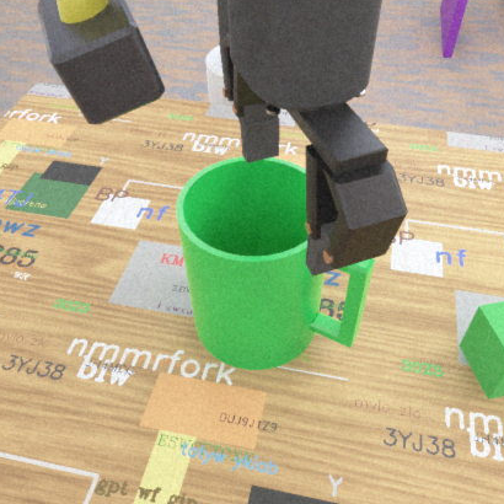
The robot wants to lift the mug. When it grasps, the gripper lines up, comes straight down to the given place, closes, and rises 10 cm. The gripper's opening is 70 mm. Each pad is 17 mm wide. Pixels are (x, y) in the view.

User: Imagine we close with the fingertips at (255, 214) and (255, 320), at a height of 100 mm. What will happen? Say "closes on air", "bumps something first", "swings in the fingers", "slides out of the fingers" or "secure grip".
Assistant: secure grip
